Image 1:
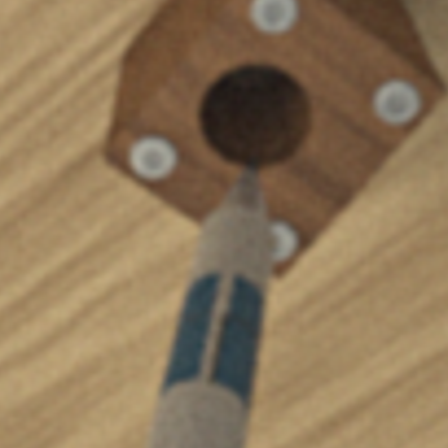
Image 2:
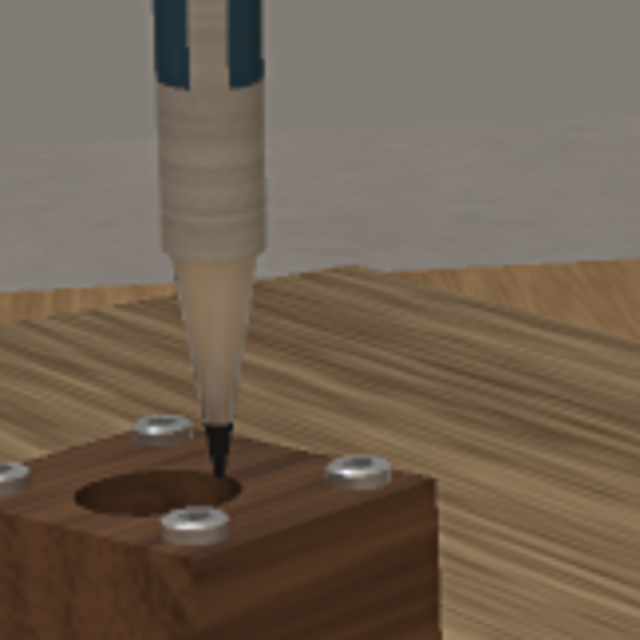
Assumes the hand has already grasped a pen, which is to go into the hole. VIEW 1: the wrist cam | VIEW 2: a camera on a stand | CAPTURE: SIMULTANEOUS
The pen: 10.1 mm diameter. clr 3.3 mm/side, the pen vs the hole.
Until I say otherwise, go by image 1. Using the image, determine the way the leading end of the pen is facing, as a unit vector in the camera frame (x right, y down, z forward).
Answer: [0.13, -0.41, 0.90]

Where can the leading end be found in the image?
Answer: (253, 161)

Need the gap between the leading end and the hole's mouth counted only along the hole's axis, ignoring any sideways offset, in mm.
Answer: 1.8 mm

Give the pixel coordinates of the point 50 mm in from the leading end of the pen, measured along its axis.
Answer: (214, 353)

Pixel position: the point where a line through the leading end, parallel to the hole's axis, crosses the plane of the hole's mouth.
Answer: (252, 156)

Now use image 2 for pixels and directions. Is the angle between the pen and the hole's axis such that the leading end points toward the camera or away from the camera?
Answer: away

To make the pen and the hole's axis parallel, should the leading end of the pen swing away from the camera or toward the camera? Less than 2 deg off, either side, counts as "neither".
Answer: toward

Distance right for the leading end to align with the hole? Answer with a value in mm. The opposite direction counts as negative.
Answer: -6.2

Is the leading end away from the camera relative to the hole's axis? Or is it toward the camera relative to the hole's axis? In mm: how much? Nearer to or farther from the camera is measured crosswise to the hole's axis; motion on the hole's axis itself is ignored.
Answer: toward, 1.4 mm

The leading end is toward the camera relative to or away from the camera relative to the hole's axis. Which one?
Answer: toward

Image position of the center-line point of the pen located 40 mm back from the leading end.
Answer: (209, 77)

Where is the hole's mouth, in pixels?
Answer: (158, 492)

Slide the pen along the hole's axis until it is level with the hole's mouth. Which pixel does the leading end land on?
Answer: (220, 492)

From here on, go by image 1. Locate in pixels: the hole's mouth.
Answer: (255, 116)

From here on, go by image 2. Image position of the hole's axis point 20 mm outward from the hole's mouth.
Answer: (144, 295)

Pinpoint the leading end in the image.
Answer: (219, 475)

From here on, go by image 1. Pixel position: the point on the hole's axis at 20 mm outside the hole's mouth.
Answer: (260, 171)

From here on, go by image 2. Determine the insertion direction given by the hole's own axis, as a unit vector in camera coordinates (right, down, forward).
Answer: [0.03, 0.94, 0.35]

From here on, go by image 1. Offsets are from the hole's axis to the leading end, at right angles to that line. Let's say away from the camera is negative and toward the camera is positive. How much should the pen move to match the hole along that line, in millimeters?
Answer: +6.3 mm

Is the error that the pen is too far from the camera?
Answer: Yes

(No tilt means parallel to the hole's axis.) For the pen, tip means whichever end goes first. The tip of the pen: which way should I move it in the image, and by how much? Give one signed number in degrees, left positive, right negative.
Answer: 7°

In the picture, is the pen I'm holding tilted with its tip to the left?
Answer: No
